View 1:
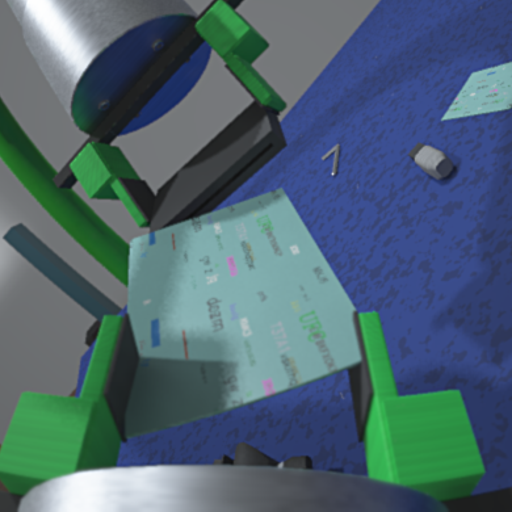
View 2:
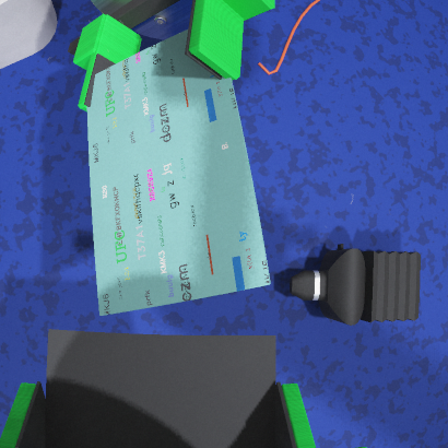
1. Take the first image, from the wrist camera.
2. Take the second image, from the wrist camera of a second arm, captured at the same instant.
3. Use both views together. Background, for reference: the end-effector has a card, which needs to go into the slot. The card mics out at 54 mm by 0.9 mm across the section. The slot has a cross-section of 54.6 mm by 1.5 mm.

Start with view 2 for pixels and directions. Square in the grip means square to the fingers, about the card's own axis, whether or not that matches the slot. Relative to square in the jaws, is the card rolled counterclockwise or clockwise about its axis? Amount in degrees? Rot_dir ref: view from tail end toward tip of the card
Counterclockwise, 15 deg
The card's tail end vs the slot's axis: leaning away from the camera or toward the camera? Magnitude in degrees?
Away, 1 deg
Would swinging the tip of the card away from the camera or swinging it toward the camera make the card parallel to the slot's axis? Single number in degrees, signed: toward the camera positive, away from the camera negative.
-1
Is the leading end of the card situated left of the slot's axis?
No
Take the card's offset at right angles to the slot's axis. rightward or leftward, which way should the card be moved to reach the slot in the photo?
leftward
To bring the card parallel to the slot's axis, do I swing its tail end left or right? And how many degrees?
Right, 8 deg
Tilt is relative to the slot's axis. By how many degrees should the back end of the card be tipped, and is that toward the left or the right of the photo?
8°, toward the right.
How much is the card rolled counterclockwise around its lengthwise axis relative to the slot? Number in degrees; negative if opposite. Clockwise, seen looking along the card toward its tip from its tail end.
-27
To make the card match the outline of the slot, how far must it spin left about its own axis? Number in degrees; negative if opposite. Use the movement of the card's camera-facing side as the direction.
-27
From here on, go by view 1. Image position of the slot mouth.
(214, 195)
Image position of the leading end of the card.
(206, 215)
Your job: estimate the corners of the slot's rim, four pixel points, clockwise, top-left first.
(161, 238), (269, 144), (272, 147), (164, 241)
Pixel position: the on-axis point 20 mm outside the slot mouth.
(215, 226)
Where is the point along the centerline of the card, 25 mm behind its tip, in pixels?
(214, 252)
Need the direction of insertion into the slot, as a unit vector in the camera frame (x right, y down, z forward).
[-0.07, -0.35, 0.93]
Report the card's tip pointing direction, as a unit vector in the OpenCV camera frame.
[-0.18, -0.27, 0.95]
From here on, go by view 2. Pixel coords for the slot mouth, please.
(161, 334)
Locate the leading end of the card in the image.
(176, 302)
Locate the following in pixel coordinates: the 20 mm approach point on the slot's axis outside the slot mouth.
(163, 262)
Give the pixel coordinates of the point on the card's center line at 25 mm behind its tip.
(166, 216)
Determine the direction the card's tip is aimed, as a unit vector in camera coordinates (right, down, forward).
[0.12, 0.95, -0.30]
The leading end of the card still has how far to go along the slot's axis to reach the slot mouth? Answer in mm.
8.9 mm
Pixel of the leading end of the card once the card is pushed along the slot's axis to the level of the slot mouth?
(175, 335)
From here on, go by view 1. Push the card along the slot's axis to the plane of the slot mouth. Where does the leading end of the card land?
(206, 202)
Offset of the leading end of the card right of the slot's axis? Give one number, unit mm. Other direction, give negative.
-2.9
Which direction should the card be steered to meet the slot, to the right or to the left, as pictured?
It should be steered to the right.
